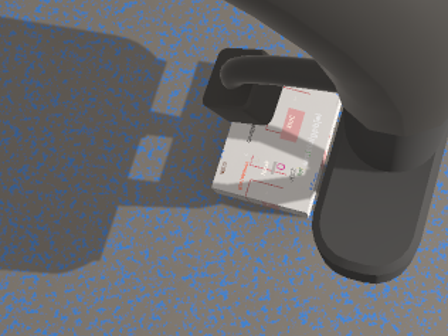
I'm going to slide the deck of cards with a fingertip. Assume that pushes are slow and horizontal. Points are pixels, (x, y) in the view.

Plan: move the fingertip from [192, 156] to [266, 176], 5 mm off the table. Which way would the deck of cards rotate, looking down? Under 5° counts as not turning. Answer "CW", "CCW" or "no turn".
CCW

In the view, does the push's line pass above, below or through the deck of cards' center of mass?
Below it

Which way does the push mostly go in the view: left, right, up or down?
right
